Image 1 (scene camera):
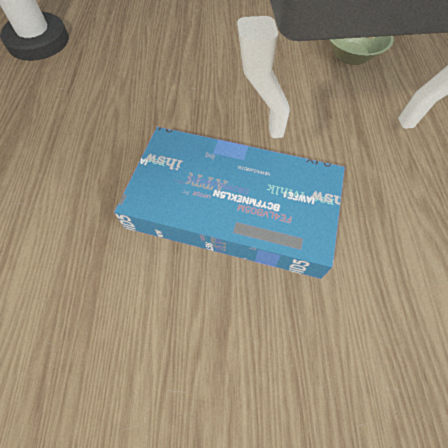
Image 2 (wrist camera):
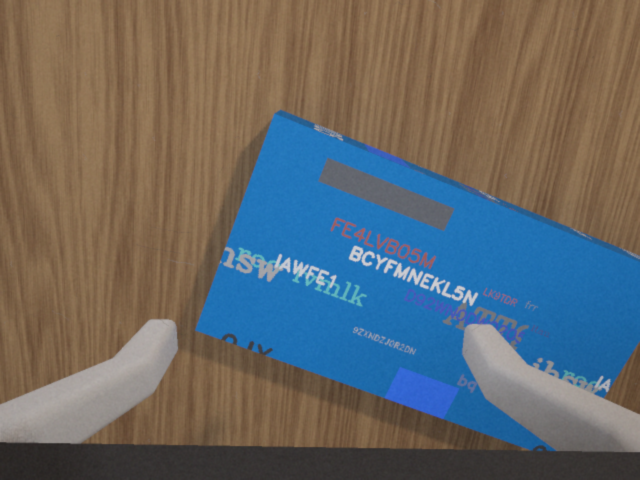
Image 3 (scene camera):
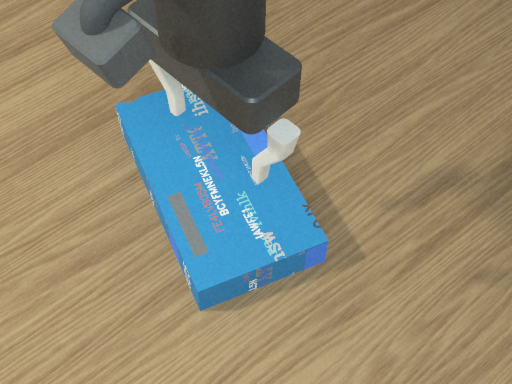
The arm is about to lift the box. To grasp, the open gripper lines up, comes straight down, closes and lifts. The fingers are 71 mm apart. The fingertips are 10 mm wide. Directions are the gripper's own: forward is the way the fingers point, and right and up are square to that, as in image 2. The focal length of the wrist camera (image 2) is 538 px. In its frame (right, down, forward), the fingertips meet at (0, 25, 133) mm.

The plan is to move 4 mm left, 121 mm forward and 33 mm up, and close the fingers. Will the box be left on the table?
Yes.

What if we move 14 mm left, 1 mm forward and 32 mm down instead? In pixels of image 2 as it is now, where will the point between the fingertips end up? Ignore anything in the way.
(264, 445)

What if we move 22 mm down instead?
(319, 415)

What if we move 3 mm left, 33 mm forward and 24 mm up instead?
(311, 214)
